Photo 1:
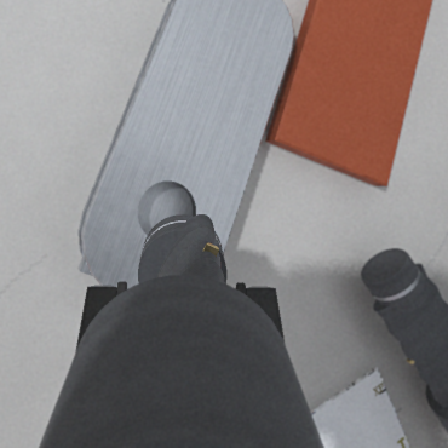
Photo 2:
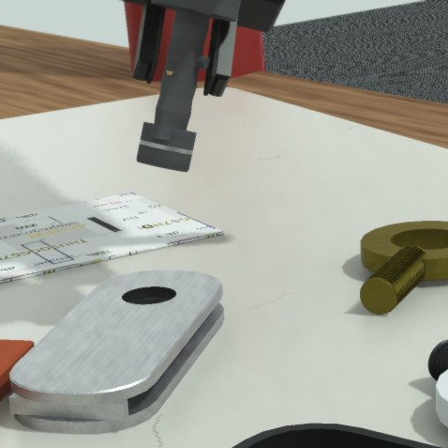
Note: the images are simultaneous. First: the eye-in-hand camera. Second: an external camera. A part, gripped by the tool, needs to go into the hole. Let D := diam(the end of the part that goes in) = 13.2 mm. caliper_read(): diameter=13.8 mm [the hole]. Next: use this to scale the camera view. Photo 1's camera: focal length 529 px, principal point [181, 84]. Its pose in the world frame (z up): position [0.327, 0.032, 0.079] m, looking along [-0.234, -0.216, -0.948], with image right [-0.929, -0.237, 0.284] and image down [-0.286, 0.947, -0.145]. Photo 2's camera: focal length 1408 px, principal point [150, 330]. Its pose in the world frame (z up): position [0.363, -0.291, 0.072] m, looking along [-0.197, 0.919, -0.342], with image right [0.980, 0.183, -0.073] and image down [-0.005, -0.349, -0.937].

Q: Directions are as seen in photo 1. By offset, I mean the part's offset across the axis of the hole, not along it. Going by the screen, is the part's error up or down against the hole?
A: The error is down on the screen.
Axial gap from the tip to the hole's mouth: 31 mm
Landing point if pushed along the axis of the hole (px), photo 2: [170, 288]
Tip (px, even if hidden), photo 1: [182, 253]
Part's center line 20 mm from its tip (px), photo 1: [182, 304]
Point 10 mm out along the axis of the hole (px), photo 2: [146, 257]

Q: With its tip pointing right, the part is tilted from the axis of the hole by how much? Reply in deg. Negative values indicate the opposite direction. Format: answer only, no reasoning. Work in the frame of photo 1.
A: 16

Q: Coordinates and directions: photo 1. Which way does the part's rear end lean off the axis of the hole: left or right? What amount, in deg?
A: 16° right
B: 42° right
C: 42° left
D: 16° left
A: D
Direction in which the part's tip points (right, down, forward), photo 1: [0.00, -0.01, 1.00]

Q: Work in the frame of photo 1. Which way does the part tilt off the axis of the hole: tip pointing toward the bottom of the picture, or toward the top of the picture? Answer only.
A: Up

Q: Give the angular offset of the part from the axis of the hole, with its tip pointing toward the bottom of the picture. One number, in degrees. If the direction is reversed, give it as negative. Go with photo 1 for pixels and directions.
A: -10
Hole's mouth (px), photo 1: [167, 211]
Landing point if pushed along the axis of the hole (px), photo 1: [142, 231]
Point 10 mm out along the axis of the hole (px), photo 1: [179, 215]
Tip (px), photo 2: [162, 166]
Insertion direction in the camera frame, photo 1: [-0.28, 0.15, 0.95]
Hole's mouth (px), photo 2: [149, 295]

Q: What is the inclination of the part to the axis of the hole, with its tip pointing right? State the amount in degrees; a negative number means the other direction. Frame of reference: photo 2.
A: -16

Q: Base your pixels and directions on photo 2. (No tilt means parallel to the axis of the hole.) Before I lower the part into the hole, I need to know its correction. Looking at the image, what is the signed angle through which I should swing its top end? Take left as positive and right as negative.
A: 16°
